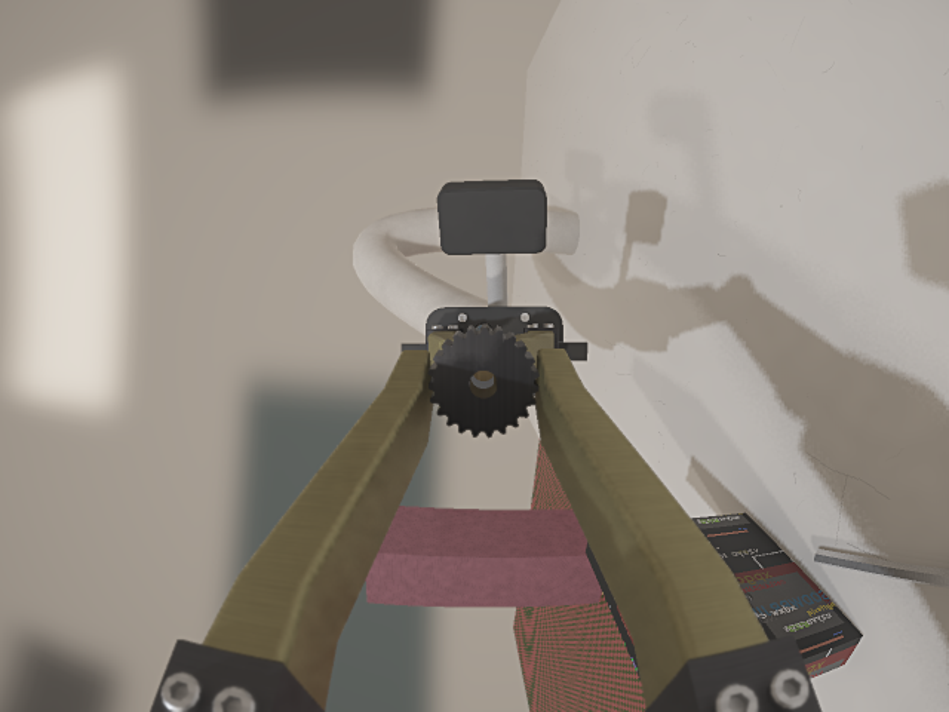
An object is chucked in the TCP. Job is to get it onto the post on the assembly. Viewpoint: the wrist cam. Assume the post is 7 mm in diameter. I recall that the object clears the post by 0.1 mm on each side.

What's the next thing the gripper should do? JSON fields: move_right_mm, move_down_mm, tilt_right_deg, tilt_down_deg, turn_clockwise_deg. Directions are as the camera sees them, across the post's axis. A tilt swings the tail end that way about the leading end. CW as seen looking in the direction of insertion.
{"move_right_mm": 0.0, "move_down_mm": 0.1, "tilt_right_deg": 0, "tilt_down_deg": 0, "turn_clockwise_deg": 0}
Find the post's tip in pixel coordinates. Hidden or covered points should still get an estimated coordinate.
(483, 369)
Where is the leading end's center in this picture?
(483, 375)
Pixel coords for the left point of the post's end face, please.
(471, 369)
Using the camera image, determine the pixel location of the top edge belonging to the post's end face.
(483, 358)
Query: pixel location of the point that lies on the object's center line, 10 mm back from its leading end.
(483, 383)
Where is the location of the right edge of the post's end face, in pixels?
(495, 369)
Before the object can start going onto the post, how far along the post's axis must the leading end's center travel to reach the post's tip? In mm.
Hard to tell when looking along the axis: probably 0 to 14 mm. A look from the side would help.
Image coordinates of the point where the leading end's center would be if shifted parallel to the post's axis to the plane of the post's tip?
(483, 369)
